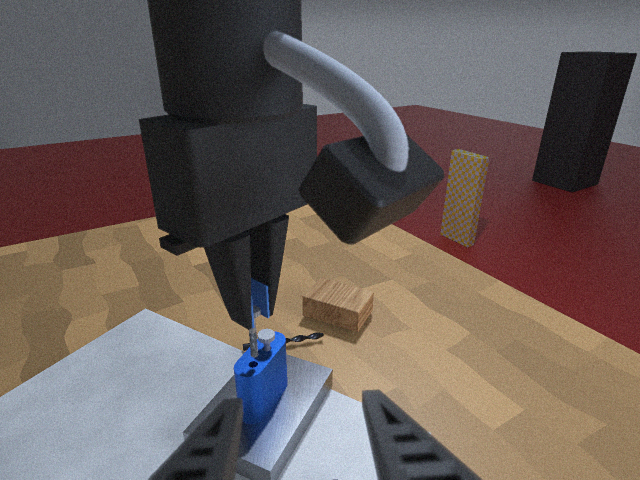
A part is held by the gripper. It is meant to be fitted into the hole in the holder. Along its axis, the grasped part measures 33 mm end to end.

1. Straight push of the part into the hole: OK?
Not yet. Swing the part's top 8° toward the camera, pivoting on its lower end. Shift the part 1.4 mm left and 1.3 mm away from the camera. Then guide it straight in.
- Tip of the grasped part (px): (254, 355)
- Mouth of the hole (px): (253, 364)
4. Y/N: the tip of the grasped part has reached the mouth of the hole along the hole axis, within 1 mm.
No
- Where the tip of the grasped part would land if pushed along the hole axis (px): (255, 365)
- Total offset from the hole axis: 1.9 mm
